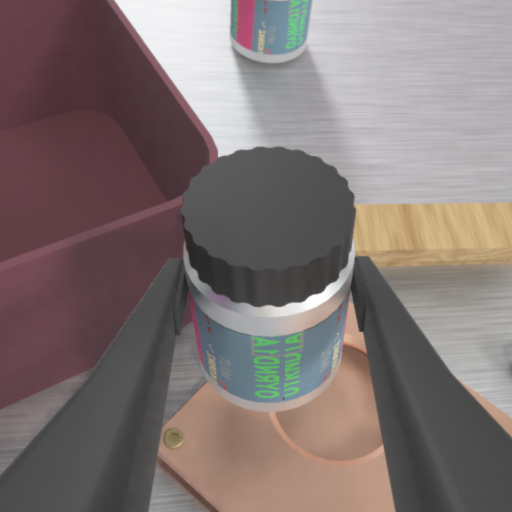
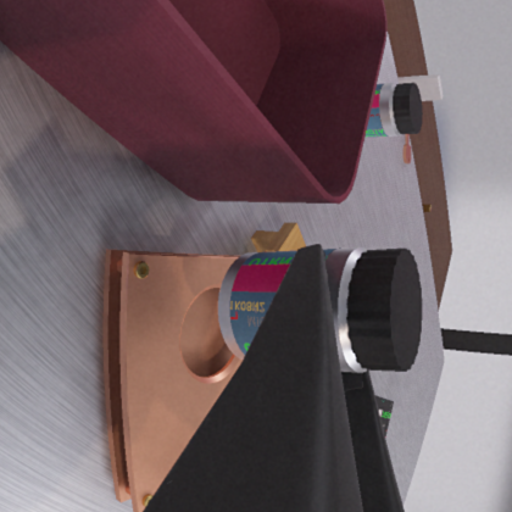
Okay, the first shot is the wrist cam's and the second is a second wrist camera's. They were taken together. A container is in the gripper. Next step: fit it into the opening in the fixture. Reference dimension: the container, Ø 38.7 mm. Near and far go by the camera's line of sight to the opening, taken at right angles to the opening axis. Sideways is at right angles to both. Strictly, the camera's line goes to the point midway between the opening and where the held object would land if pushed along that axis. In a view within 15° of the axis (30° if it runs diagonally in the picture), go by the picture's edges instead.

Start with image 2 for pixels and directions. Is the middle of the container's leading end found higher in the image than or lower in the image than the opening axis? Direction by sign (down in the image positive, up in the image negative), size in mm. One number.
-13.2
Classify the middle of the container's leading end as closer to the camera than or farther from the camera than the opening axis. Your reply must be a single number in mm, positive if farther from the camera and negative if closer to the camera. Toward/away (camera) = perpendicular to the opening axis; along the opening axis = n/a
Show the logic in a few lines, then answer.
Image 2: leading end at (249, 307), opening at (216, 334)
Image 1: leading end at (270, 350), opening at (336, 394)
Let g be the gap along the axis, d the offset away from image 2's camera, and s the offset downward in image 2
s ≈ -13.2 mm
In image 2 it looks 9.0 mm out along the axis: 0.77 g + 0.64 d + 0.03 s = 9.0
In image 1 it looks -21.0 mm across the axis (right is positive): 0.53 d + 0.85 s = -21.0
Solving: g = 27.5 mm, d = -18.5 mm
Answer: -18.5
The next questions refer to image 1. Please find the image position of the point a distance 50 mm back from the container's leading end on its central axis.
(269, 226)
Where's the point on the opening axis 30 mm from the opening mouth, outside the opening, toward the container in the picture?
(353, 348)
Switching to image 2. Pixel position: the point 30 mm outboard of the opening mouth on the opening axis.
(275, 348)
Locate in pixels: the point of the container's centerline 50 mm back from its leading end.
(385, 310)
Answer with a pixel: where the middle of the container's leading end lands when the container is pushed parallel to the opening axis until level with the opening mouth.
(194, 295)
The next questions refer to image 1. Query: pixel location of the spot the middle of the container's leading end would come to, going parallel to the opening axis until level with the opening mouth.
(263, 392)
